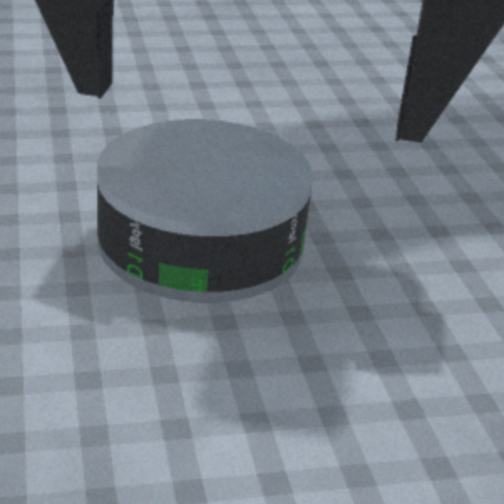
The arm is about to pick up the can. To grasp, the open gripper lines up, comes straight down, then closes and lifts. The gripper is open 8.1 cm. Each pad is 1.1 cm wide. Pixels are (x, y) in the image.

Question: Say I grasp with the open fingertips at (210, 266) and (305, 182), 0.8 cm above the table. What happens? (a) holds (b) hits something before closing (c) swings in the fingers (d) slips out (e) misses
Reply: b
